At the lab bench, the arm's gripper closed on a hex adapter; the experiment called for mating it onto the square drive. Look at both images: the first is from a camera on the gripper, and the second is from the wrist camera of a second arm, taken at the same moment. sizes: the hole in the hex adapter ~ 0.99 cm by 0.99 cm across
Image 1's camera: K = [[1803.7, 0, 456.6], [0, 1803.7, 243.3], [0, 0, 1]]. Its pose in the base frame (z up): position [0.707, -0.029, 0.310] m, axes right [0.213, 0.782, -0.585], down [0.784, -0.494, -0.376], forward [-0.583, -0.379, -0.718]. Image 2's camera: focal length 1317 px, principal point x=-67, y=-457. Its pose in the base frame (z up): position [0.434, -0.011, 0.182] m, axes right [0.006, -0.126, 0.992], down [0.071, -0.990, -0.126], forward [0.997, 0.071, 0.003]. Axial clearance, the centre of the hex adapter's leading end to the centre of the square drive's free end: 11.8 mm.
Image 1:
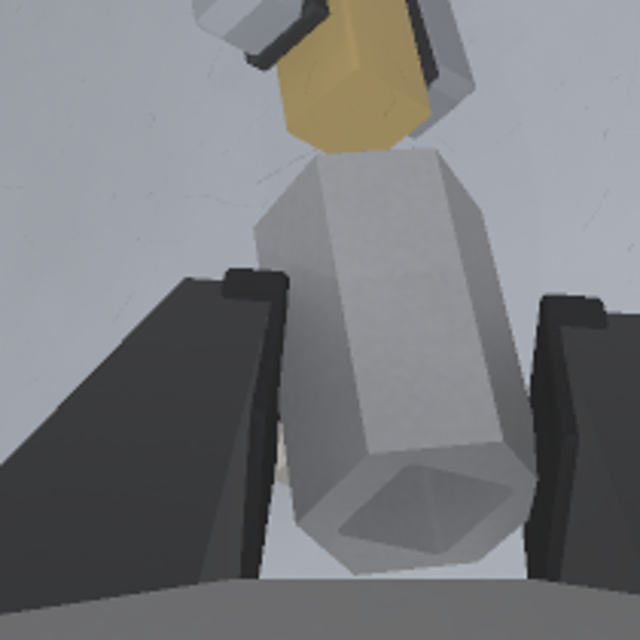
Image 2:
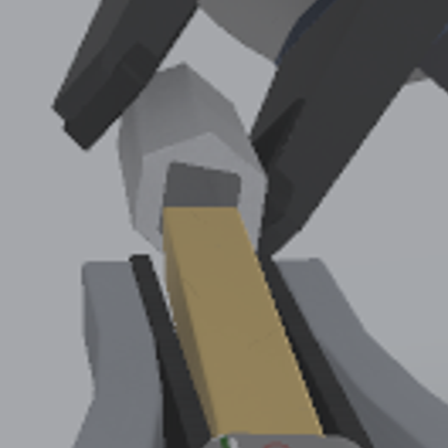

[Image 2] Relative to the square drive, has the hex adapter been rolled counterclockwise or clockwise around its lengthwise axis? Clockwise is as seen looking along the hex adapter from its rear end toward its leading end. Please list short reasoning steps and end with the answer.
Across its leading end, its midline runs from x=138, y=192 to x=262, y=217
Matched to the square drive, that would run from x=137, y=203 to x=263, y=205
So it's rolled about 10° counterclockwise
So: counterclockwise
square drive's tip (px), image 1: x=359, y=121
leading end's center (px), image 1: x=368, y=216
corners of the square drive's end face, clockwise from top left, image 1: x=283, y=130, x=358, y=66, x=435, y=112, x=361, y=172
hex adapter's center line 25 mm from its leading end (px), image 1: x=417, y=469
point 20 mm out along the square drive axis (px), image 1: x=395, y=299
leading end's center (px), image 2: x=200, y=204
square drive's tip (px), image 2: x=202, y=246
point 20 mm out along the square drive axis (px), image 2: x=182, y=179
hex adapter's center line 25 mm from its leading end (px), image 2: x=177, y=133
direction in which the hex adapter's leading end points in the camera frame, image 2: [-0.07, -0.06, -1.00]
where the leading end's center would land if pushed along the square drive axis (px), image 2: x=213, y=246
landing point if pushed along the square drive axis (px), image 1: x=348, y=114
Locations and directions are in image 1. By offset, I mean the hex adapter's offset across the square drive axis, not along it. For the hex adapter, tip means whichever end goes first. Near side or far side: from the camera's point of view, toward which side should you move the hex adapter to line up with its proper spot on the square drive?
Far side
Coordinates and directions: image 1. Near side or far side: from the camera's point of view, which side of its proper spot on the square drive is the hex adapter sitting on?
Near side
